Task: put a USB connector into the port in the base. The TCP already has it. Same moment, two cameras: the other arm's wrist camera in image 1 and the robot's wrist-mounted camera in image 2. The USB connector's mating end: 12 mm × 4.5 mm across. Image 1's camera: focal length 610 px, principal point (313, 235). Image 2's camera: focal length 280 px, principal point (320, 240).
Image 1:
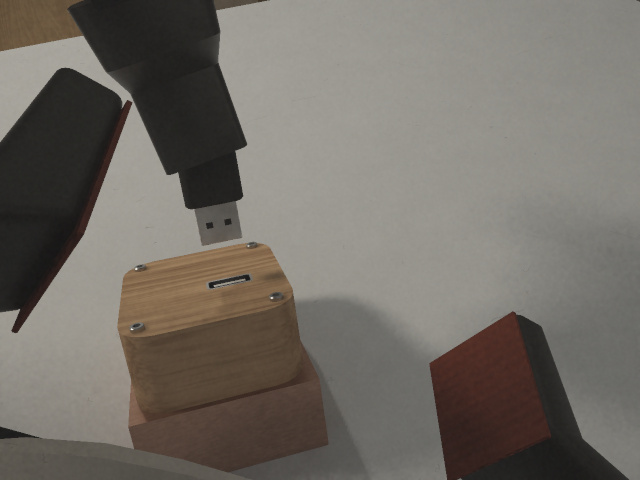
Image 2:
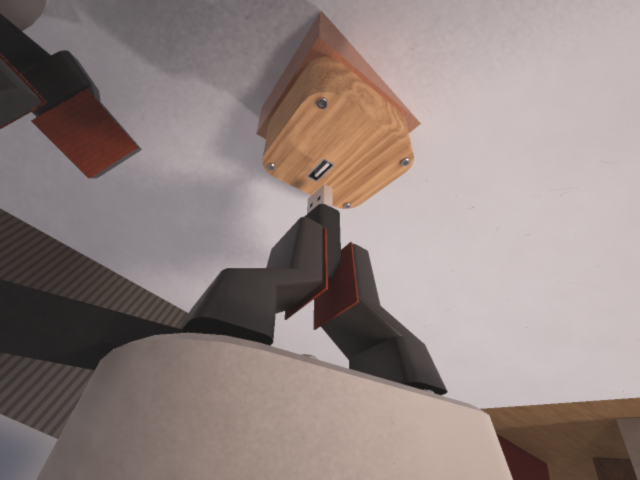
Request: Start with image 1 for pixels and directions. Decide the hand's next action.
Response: It's lined up and straight, so guide it straight in.
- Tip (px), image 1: (221, 239)
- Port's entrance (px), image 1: (229, 281)
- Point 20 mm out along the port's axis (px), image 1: (217, 218)
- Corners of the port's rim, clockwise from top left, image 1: (208, 282), (248, 274), (251, 280), (209, 289)
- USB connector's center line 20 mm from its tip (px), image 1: (208, 173)
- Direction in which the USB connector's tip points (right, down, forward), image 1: [0.13, 0.93, 0.33]
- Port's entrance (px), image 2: (320, 170)
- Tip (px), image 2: (319, 193)
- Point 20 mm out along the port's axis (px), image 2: (319, 205)
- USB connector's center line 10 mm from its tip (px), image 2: (319, 212)
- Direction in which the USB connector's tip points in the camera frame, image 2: [0.01, -0.85, 0.52]
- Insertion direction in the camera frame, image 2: [0.02, -0.85, 0.52]
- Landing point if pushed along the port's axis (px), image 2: (320, 170)
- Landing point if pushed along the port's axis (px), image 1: (229, 281)
